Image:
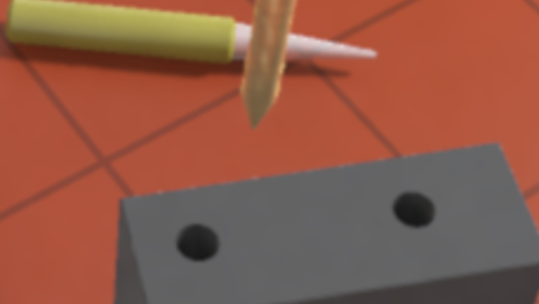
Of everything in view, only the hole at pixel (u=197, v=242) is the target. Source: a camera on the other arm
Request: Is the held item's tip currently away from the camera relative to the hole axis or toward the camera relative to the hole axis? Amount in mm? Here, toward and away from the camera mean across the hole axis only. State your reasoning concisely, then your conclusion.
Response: Tip at x=252, y=127, hole at x=197, y=242
Gap along the axis ≈ 16.1 mm
Pushed straight in, it lands at x=243, y=188
Its miss has a component of 61.2 px away from the camera
Scale that way ≈ 5.34 px/mm
Offset = 61.2 / 5.34 = 11.5 mm
=> 11.5 mm away
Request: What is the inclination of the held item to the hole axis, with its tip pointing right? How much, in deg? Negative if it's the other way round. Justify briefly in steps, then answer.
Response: Tip at x=252, y=127
20 mm back along its center line: x=268, y=40
If it were straight, that would be at x=265, y=44
The difference has a component of 2.3 px right
At about 7.04 px/mm, that's 2.3 / 7.04 = 0.3 mm
Its tail end leans asin(0.3 / 20) = 1° that way, so its tip points left
=> -1
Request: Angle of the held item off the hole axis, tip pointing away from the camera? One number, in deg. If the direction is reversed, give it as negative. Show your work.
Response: Tip at x=252, y=127
20 mm back along its center line: x=268, y=40
If it were straight, that would be at x=265, y=44
The difference has a component of 3.6 px away from the camera
At about 5.36 px/mm, that's 3.6 / 5.36 = 0.7 mm
Its tail end leans asin(0.7 / 20) = 2° that way, so its tip points toward the camera
=> -2
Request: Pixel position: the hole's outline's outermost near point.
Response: x=194, y=261
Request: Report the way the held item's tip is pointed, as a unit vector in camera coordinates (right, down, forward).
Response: [-0.02, 0.70, 0.72]
